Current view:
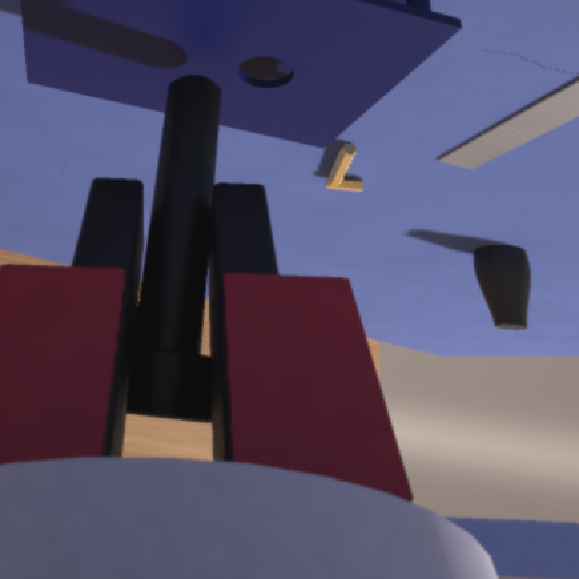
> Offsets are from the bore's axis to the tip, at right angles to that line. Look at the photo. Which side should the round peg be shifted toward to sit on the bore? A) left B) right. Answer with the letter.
B

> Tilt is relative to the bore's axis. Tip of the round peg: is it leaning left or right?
Left.

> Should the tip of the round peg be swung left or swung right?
It should be swung right.

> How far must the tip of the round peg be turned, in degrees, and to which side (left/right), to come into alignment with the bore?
2 degrees, right
